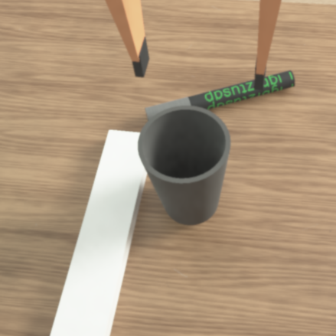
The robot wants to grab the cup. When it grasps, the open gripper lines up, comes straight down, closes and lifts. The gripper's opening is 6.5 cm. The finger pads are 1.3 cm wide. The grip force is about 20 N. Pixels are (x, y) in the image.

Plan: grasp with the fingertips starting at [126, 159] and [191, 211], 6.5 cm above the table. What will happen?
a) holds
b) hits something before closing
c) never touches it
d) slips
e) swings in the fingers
d
